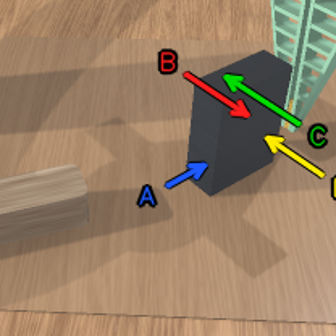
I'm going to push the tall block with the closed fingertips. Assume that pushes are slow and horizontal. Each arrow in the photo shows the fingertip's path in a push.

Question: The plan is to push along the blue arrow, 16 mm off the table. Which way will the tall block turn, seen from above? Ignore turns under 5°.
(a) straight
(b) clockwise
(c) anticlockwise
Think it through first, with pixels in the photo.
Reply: The push goes from (167, 185) to (204, 165).
In the photo, it goes mostly right.
The center of mass is at (236, 124). Projected to the push's height, it's at (232, 149).
The push's line passes through the center of mass.
Pushing right, through the center of mass, slides it with almost no turn.
Answer: a
